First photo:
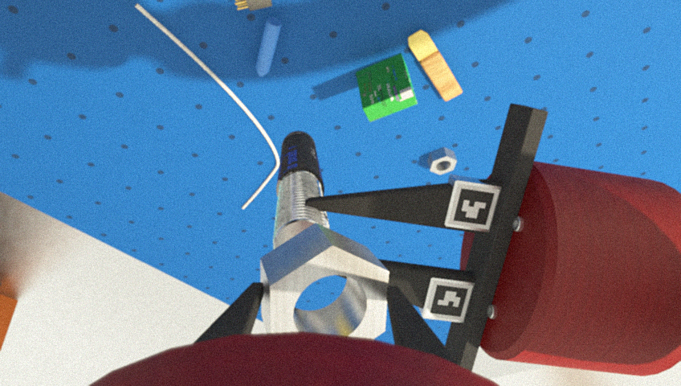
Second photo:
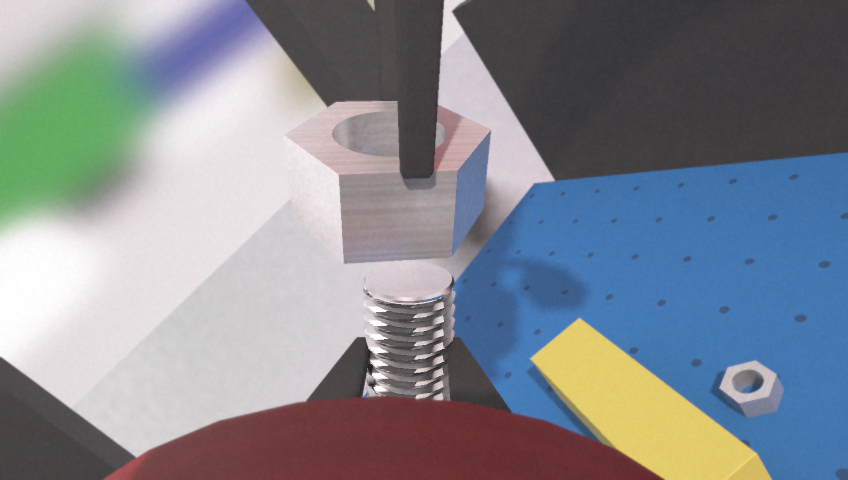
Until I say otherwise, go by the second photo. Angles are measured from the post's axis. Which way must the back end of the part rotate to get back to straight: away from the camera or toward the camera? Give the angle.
Away from the camera, 12.3°
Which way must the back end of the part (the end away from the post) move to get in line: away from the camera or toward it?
Away from the camera
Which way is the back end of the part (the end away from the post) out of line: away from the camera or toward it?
Toward it
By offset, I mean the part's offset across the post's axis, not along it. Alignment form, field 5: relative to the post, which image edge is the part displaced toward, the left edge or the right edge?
Left edge
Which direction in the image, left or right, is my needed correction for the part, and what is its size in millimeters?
Right, 3.7 mm
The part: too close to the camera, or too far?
Too close
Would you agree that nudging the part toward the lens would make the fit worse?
Yes
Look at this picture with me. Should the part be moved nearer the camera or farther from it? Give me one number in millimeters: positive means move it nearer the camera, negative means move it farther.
-3.6 mm
